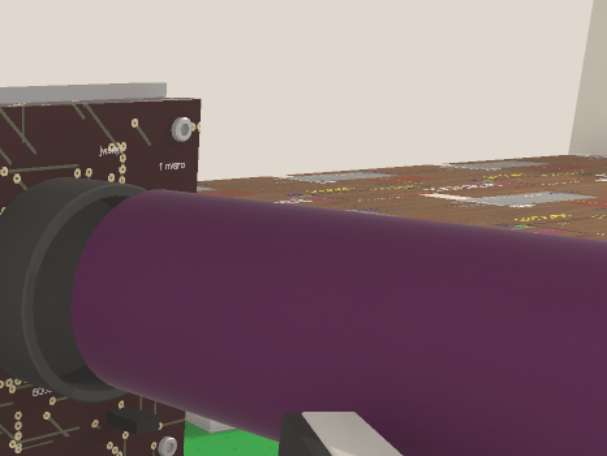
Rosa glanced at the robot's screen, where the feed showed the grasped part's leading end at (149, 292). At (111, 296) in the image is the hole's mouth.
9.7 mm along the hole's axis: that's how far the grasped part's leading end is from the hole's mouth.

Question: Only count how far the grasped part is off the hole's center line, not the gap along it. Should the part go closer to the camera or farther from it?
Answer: Farther

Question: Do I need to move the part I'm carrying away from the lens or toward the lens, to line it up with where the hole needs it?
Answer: I need to move it away from the lens.

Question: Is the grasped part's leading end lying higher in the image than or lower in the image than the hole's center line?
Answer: Higher

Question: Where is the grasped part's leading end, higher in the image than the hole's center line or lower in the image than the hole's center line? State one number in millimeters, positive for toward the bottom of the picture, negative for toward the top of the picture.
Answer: -2.1

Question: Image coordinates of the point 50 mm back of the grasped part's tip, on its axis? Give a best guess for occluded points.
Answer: (408, 350)

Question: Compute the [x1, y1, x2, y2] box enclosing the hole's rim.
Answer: [33, 195, 182, 392]

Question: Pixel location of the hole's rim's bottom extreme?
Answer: (87, 391)

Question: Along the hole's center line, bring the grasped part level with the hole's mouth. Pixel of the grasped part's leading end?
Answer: (111, 284)
